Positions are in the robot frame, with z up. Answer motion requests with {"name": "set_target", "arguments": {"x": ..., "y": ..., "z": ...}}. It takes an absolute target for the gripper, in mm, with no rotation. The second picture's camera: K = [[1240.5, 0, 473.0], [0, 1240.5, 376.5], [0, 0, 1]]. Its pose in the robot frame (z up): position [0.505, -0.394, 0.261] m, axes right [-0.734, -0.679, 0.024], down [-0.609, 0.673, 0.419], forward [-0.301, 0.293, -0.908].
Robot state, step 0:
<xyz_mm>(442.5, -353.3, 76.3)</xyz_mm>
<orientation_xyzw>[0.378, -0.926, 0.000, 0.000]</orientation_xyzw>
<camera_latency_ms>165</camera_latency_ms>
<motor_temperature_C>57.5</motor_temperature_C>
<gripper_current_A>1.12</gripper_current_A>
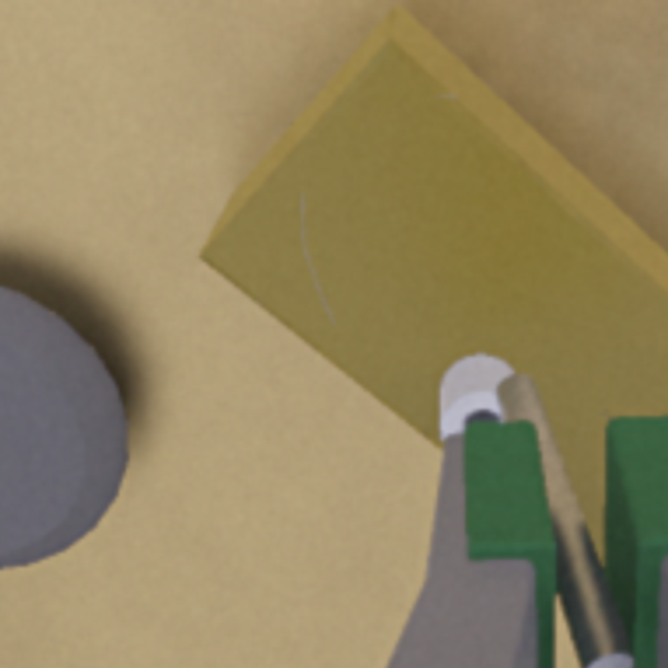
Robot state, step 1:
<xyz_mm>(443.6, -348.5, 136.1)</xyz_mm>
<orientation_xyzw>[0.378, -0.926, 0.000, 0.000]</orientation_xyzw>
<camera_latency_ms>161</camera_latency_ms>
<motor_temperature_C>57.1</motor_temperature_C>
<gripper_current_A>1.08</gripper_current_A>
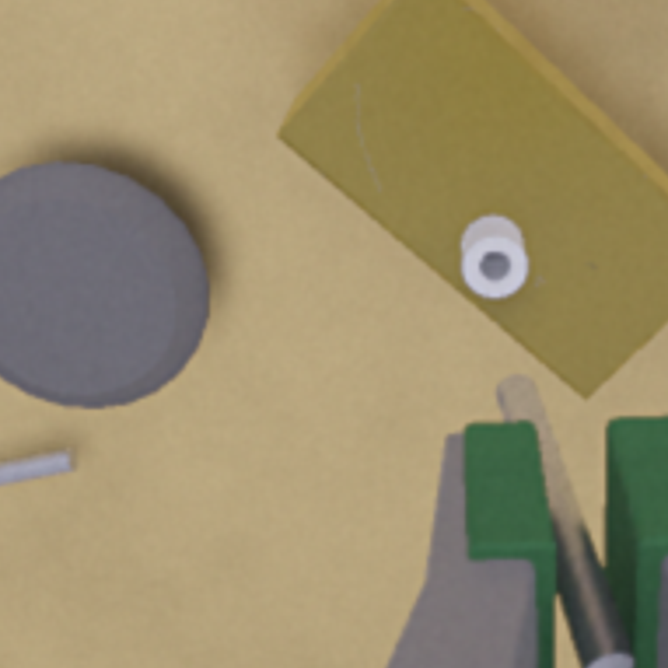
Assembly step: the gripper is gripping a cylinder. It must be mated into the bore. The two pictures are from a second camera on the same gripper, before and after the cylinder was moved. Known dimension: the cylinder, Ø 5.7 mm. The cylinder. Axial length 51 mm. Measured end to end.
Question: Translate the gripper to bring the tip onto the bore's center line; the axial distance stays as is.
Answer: {"name": "set_target", "arguments": {"x": 439.5, "y": -343.9, "z": 136.1}}

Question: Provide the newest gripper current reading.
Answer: 1.08 A
